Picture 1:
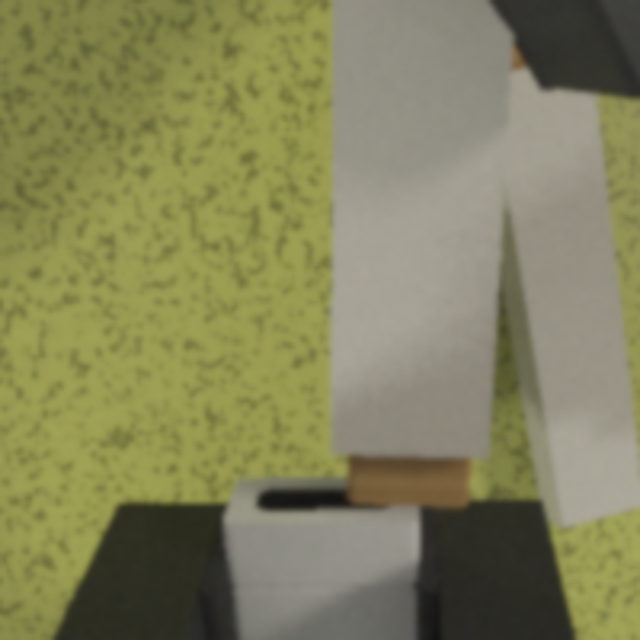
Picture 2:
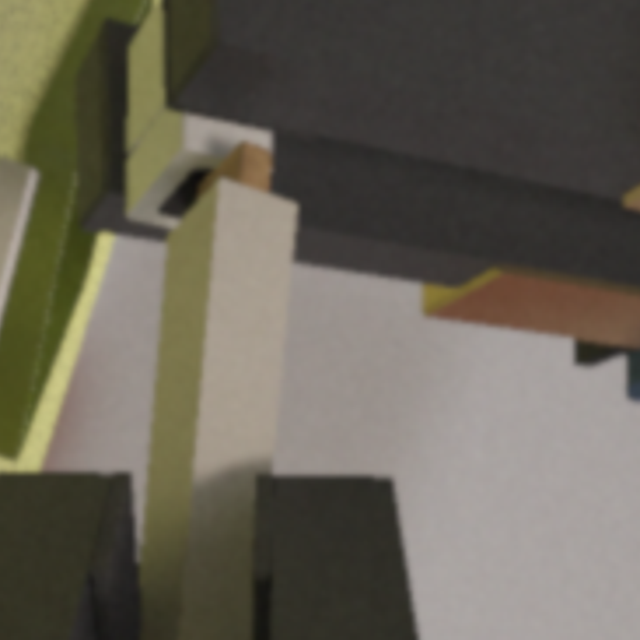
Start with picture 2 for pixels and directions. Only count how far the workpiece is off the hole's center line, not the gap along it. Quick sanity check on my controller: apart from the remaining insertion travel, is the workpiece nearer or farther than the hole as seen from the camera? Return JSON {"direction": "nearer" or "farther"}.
{"direction": "nearer"}
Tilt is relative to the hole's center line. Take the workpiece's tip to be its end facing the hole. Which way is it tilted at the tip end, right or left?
right
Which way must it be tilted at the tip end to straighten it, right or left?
left
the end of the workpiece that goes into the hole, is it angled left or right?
right
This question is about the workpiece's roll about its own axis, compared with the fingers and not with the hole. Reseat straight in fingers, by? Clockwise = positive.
-27°
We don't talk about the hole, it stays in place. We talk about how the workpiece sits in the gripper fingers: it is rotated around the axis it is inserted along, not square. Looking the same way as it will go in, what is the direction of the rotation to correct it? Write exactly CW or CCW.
CCW
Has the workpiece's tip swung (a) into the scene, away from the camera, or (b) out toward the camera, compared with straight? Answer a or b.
a
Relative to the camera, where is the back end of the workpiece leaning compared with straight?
Toward the camera
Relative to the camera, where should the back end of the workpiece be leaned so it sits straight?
Away from the camera
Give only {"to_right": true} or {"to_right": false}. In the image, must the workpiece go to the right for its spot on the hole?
{"to_right": false}
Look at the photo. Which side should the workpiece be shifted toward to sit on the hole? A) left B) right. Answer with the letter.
A
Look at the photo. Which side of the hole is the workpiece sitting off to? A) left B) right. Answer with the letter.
B
